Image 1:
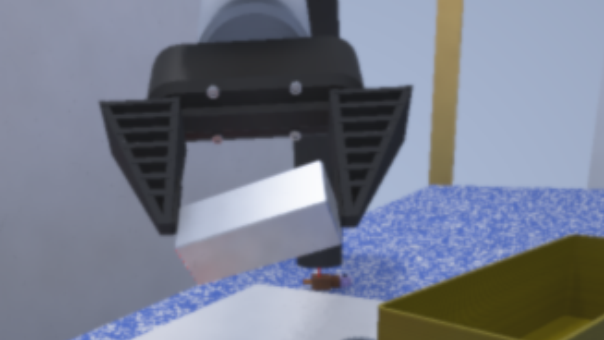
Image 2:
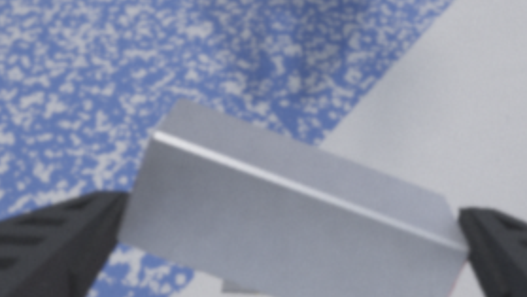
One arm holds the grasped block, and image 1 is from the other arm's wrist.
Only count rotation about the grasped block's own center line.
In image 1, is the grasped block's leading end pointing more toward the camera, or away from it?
toward

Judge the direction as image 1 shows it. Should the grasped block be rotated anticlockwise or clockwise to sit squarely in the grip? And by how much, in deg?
19° clockwise

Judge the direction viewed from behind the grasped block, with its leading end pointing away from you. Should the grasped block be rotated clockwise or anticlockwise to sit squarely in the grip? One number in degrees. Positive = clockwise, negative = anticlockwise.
-19

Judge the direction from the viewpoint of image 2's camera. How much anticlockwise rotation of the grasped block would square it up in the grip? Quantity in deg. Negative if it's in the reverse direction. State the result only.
19

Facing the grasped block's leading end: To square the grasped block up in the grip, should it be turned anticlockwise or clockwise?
clockwise
